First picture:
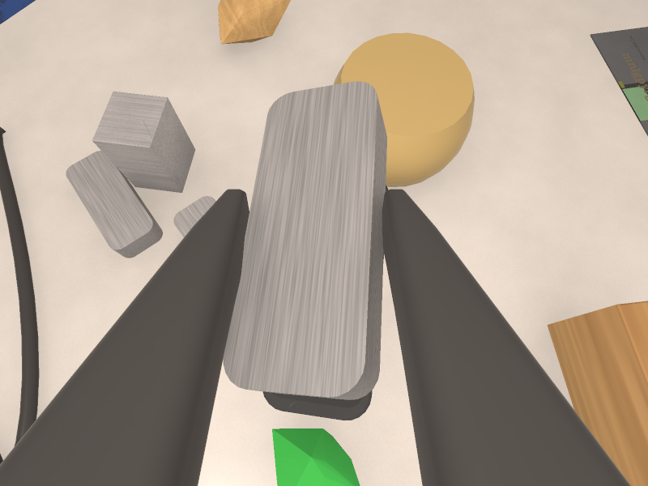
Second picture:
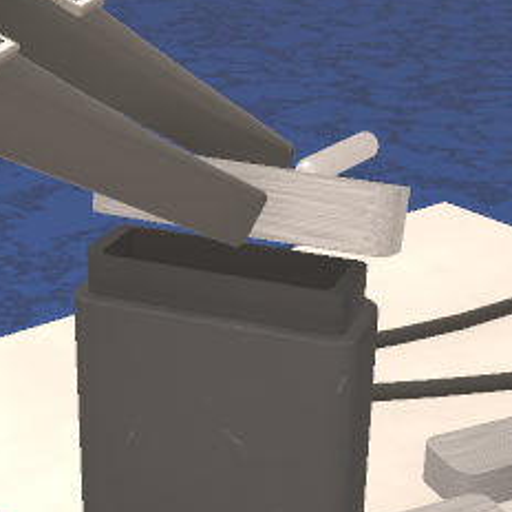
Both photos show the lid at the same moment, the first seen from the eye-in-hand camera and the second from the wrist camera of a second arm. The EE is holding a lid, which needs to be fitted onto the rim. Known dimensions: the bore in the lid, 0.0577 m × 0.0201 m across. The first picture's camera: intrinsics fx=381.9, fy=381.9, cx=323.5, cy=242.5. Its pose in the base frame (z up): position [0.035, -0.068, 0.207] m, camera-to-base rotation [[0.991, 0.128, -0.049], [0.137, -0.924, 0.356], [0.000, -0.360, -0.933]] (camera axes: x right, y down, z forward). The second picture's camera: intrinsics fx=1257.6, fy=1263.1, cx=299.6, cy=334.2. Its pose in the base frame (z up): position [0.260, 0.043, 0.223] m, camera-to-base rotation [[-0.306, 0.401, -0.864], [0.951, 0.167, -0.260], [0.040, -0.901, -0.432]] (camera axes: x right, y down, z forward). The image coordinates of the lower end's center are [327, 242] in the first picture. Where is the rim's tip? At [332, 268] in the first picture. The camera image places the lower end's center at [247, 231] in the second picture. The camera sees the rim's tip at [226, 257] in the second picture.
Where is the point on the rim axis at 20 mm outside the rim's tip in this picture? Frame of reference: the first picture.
[334, 234]
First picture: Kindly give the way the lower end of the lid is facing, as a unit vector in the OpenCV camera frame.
[0.30, 0.39, 0.87]
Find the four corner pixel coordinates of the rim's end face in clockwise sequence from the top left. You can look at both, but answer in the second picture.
[81, 252], [121, 222], [370, 261], [345, 296]
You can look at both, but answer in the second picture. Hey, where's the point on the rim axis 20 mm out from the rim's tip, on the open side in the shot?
[227, 164]
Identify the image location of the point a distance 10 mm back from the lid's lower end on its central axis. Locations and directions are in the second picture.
[253, 182]
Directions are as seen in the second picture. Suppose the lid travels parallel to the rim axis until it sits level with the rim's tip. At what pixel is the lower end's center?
[246, 257]
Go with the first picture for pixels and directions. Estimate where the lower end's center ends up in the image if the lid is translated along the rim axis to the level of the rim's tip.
[327, 251]
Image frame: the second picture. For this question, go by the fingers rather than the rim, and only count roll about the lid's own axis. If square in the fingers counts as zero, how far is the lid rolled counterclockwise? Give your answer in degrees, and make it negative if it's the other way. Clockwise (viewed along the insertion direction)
-5
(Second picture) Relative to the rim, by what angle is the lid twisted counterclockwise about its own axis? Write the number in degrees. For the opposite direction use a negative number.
3
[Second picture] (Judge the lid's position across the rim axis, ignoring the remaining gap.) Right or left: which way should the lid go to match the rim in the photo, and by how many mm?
Left, 4.2 mm
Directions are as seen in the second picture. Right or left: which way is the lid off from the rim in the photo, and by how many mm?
Right, 4.2 mm
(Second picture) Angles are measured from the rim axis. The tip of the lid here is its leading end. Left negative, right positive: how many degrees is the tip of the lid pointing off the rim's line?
-6°
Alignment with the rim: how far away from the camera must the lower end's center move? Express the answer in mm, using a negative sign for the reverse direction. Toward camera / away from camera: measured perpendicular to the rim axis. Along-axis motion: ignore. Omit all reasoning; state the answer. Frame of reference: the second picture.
-0.2
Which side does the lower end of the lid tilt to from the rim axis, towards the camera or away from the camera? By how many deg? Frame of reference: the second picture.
Towards, 16°
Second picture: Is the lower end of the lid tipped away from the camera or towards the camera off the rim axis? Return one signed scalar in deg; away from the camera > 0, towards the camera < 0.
-16
